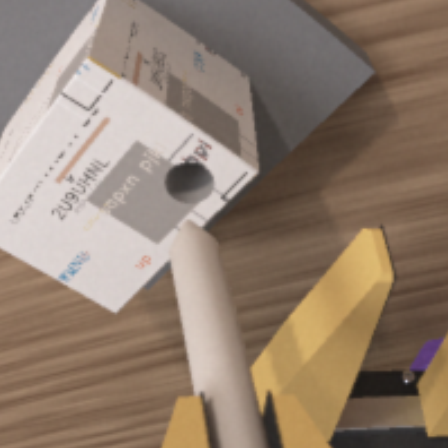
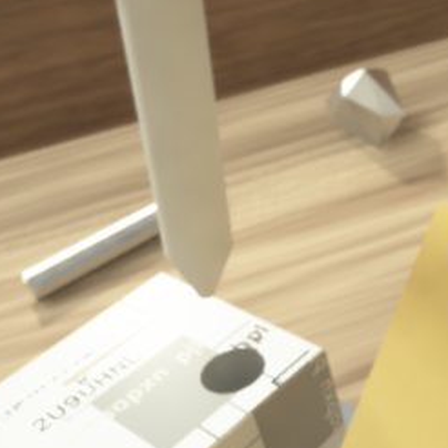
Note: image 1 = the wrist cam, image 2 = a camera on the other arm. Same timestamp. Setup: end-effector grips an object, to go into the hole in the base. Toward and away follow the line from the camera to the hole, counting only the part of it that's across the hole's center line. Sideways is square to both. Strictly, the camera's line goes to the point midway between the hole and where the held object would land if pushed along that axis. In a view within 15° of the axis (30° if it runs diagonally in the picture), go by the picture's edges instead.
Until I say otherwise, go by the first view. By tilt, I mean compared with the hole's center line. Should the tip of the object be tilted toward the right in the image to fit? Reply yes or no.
yes
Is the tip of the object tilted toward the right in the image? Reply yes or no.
no
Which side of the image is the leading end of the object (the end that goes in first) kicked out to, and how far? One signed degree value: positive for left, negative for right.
9°
